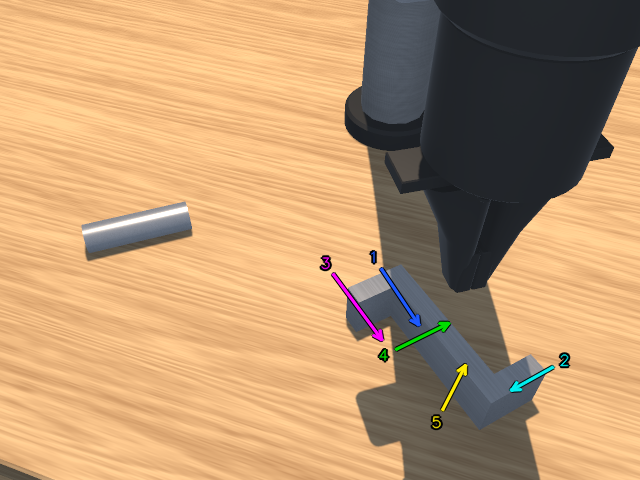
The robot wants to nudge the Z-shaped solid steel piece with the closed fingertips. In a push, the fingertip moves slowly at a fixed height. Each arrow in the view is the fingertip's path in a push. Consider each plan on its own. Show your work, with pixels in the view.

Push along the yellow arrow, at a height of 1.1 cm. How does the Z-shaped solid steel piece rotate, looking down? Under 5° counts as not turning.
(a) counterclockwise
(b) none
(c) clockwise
Center of mass: (437, 342)
Path: (442, 409) to (465, 365)
Looking along the push, its line passes 2.2 cm right of the center of mass.
Pushing on the right turns it counterclockwise.
Answer: a

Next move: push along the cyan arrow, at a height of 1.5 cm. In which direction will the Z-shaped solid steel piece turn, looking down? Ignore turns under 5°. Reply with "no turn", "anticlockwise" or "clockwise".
Center of mass: (437, 342)
Path: (552, 367) to (511, 390)
Looking along the push, its line passes 4.9 cm left of the center of mass.
Pushing on the left turns it clockwise.
Answer: clockwise
